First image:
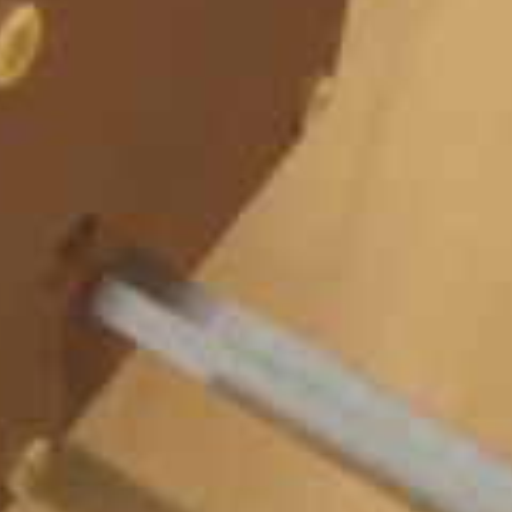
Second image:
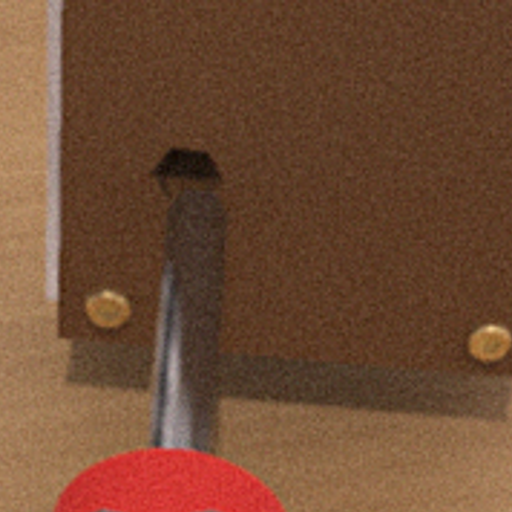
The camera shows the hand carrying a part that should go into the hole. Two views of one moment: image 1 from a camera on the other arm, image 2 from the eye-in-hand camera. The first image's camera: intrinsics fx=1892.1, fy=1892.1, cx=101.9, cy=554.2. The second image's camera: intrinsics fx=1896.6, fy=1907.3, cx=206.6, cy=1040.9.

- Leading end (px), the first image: [111, 278]
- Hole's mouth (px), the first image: [73, 260]
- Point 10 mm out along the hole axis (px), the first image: [198, 329]
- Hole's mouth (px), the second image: [186, 178]
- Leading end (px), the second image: [198, 210]
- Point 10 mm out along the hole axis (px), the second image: [183, 247]
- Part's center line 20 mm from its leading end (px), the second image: [186, 356]
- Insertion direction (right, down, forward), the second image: [0.03, -0.89, 0.46]
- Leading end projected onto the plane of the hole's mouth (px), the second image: [198, 195]
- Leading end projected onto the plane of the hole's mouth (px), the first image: [84, 263]
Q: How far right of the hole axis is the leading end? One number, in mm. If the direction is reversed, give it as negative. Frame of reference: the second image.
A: 1.3
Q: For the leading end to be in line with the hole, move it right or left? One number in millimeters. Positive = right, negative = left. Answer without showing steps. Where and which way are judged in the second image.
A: -1.3
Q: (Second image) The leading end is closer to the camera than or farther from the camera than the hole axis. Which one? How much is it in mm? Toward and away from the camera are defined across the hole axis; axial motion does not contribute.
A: 1.9 mm farther
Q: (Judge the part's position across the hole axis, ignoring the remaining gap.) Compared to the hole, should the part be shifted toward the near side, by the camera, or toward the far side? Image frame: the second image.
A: Toward the near side, 1.9 mm.
